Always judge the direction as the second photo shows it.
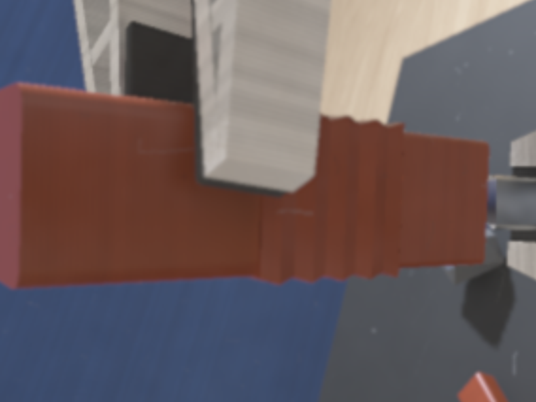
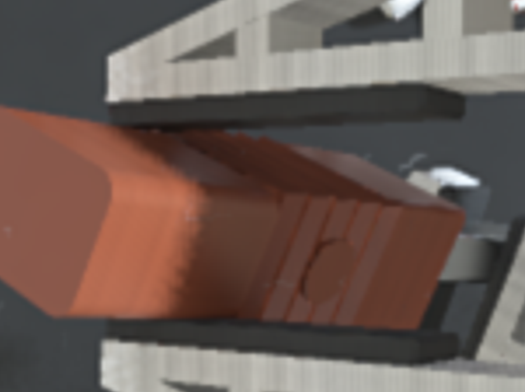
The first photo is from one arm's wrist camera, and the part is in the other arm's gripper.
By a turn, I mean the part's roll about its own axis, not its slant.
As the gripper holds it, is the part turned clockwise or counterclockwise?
clockwise
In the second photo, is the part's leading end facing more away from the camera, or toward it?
away
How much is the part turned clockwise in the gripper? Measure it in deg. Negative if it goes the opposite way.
23.8
